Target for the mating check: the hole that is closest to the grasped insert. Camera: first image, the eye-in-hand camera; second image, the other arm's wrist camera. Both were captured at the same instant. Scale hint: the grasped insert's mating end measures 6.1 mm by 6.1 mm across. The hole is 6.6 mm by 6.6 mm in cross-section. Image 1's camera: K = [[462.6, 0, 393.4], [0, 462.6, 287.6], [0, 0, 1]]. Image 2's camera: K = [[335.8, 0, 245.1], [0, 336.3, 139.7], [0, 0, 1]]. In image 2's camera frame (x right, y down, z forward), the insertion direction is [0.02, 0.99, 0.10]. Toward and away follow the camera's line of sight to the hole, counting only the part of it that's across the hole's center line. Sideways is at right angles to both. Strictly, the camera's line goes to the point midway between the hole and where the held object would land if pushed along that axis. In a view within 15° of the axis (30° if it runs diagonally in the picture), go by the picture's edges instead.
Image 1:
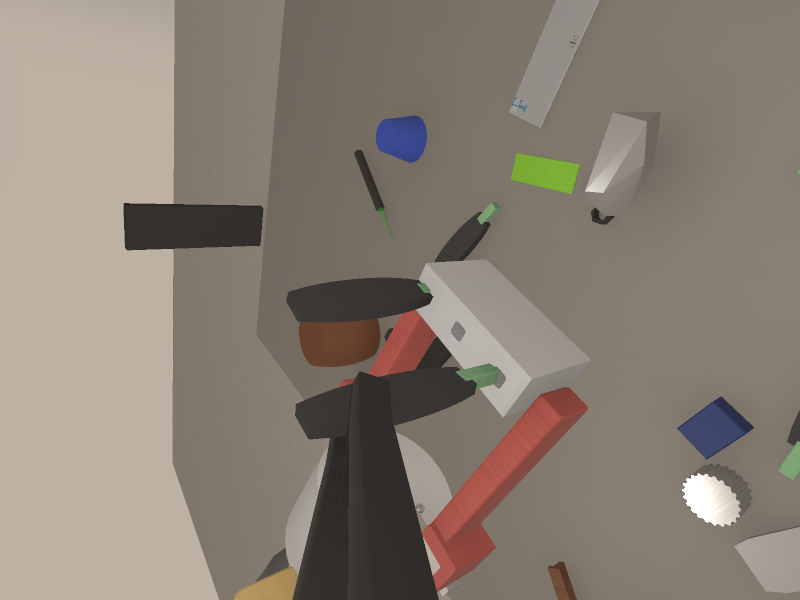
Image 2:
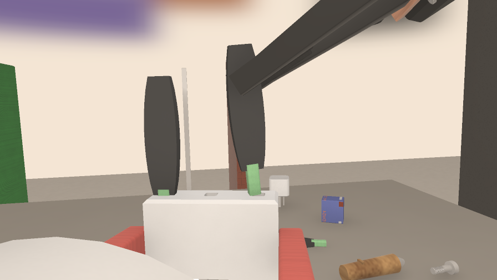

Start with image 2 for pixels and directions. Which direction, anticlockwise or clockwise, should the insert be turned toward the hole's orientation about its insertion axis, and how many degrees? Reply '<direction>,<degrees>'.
clockwise,16.9

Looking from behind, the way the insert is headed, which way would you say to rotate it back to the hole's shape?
Clockwise.

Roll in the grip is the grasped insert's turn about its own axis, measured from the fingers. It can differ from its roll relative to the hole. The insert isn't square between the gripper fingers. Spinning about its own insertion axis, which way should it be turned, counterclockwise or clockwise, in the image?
clockwise

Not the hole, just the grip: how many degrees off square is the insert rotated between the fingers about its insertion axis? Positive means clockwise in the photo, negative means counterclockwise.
-19.4°

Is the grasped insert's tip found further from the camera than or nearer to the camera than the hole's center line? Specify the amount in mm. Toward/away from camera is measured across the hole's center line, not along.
further, 0.2 mm

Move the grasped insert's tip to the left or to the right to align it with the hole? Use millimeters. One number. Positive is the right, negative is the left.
+2.1

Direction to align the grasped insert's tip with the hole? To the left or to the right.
right

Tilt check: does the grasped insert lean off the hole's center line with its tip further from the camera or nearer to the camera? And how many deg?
further, 4.1°

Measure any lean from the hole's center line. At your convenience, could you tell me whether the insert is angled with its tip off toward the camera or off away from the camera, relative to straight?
Away

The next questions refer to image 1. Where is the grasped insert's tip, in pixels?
[492, 373]

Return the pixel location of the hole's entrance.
[497, 377]

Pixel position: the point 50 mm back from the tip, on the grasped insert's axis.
[373, 403]

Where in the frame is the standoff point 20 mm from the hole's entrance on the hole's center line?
[458, 388]

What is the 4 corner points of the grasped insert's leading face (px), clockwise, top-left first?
[488, 362], [500, 370], [496, 385], [485, 376]

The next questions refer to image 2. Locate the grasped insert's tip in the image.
[254, 193]

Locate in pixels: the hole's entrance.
[258, 194]

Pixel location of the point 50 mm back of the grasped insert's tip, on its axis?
[244, 94]

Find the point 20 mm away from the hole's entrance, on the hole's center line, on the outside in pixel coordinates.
[257, 155]

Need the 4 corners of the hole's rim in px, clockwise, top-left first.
[252, 192], [265, 192], [264, 196], [251, 196]

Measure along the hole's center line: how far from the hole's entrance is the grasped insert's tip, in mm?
0.5 mm

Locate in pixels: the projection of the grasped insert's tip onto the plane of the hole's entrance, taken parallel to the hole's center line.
[254, 194]

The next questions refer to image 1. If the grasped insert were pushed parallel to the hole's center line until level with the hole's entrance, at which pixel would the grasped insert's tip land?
[493, 373]
